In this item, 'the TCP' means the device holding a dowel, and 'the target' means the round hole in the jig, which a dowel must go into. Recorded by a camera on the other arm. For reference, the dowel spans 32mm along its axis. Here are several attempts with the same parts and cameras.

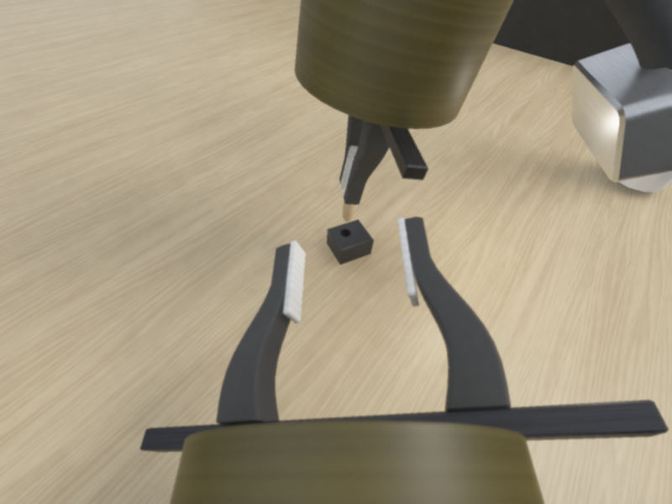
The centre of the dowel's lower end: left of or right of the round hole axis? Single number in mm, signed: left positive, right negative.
0.0
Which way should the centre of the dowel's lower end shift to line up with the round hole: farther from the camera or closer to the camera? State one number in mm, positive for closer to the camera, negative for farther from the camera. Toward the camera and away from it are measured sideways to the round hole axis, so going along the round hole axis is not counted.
0.0
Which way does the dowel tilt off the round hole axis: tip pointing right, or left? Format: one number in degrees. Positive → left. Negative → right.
0.0
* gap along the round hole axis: 12.0 mm

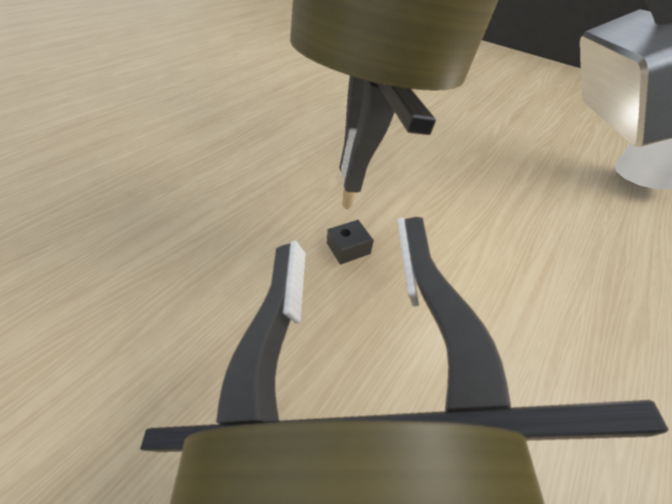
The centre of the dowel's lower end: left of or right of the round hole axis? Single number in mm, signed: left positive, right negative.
1.2
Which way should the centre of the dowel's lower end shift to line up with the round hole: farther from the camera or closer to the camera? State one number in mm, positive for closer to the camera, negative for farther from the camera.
-0.3
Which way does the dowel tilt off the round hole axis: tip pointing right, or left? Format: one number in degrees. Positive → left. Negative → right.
1.5
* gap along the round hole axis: 23.6 mm

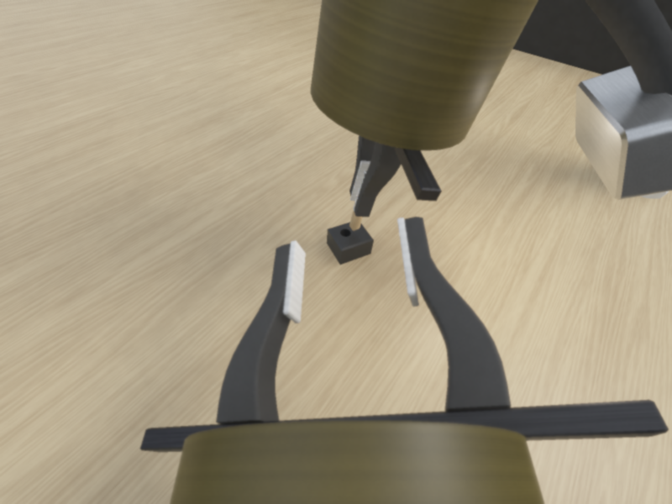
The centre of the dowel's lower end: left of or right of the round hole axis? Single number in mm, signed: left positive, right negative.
-5.4
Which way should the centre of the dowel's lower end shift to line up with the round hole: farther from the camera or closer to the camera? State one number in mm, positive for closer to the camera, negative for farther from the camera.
1.4
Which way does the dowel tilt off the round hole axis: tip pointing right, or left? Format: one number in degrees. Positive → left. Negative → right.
4.4
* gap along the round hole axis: 3.0 mm

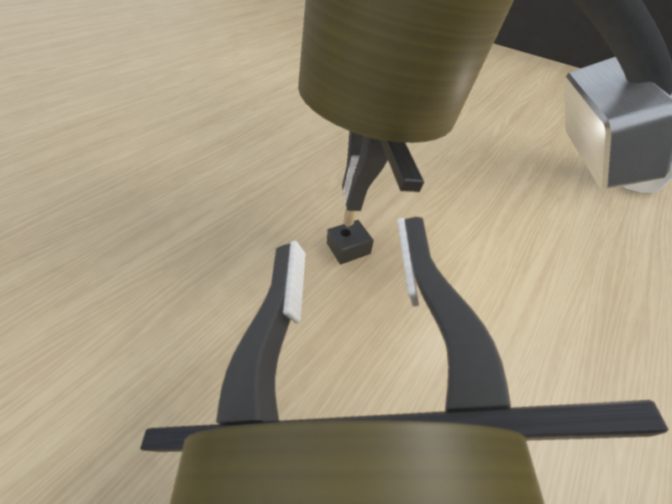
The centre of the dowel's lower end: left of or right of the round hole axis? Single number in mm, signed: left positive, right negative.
-1.0
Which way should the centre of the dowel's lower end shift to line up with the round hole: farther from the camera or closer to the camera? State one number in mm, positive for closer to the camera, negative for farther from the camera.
3.3
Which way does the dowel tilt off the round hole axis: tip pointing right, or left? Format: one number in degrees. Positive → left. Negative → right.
2.2
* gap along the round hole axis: 3.7 mm

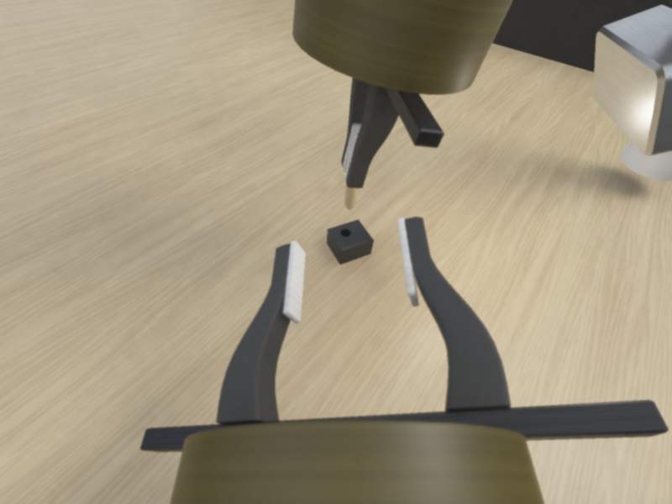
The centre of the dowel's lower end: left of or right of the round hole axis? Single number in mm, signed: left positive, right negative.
-0.7
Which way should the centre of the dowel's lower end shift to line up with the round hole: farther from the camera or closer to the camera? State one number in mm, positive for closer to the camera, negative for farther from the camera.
-4.9
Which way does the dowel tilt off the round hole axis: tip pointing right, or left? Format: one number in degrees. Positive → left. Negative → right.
-0.8
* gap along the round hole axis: 27.6 mm

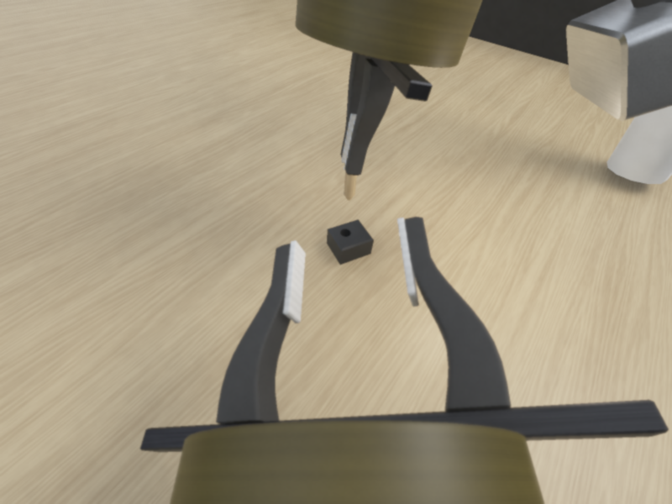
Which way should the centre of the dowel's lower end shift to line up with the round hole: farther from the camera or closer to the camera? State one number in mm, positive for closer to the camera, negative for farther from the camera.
7.1
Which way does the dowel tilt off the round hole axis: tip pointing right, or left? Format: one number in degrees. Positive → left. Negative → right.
-1.4
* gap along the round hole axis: 25.0 mm

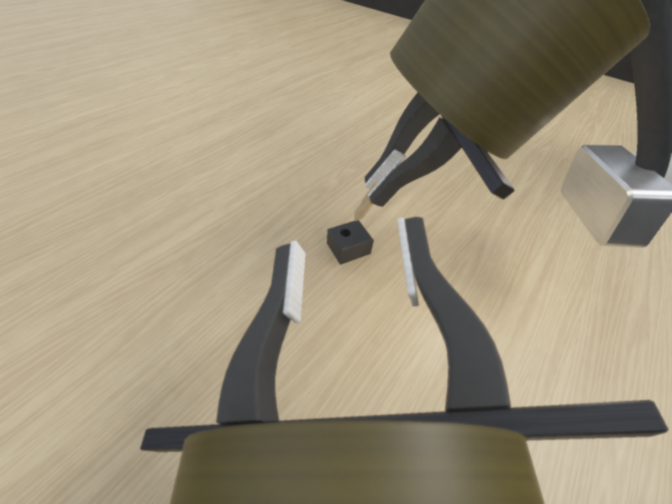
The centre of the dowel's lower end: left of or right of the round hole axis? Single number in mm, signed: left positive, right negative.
-5.7
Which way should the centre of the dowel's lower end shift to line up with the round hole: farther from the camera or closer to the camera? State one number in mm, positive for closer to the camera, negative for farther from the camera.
2.0
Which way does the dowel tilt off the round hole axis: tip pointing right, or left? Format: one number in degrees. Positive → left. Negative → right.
21.4
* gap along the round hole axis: 12.2 mm

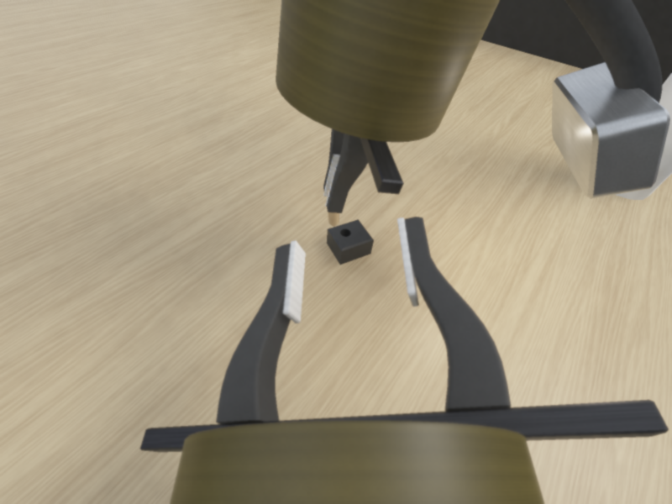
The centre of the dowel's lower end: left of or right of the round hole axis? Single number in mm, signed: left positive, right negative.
8.7
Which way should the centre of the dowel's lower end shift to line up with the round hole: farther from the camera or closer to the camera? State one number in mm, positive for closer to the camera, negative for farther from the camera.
-2.1
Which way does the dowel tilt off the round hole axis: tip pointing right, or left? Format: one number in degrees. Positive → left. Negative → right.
-2.9
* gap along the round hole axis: 8.4 mm
